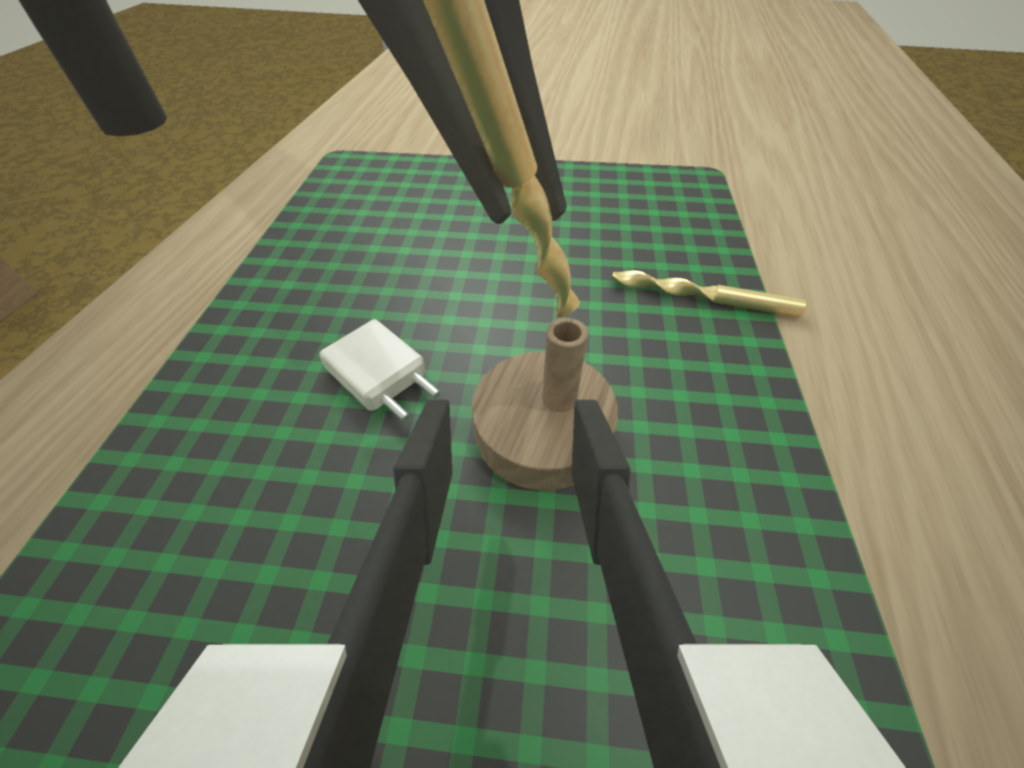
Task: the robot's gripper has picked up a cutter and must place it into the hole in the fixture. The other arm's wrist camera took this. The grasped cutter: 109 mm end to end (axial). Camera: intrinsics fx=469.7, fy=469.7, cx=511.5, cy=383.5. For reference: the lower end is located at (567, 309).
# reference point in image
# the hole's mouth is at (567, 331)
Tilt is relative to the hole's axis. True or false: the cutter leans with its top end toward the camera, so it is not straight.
True

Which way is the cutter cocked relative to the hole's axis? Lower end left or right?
right

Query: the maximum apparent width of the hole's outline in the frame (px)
28

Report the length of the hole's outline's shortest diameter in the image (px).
20

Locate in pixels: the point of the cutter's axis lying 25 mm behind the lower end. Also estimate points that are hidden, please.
(551, 264)

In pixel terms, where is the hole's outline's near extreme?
(566, 341)

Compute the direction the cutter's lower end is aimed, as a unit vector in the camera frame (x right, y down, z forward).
[0.31, 0.43, 0.85]

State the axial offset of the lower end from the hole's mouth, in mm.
11.2

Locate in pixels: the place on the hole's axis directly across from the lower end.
(570, 309)

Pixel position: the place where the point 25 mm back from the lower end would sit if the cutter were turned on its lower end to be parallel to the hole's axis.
(574, 250)

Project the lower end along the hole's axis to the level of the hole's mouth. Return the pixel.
(565, 331)
